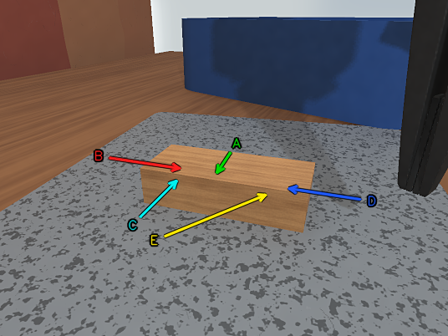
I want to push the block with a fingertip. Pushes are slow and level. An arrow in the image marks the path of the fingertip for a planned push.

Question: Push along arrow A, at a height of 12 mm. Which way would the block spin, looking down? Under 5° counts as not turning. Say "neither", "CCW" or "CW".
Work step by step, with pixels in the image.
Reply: The push goes from [230, 152] to [217, 172].
In the image, it goes mostly down.
The center of mass is at [228, 182].
The push's line passes left of the center of mass.
Pushing down, left of the center of mass, turns it counterclockwise.
Answer: CCW
